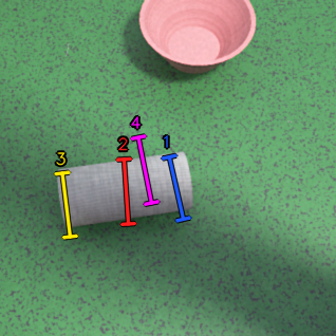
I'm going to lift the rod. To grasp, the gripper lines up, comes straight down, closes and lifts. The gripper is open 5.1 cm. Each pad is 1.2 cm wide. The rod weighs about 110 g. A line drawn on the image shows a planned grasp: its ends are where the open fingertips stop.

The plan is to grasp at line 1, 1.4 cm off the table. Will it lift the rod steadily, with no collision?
Yes
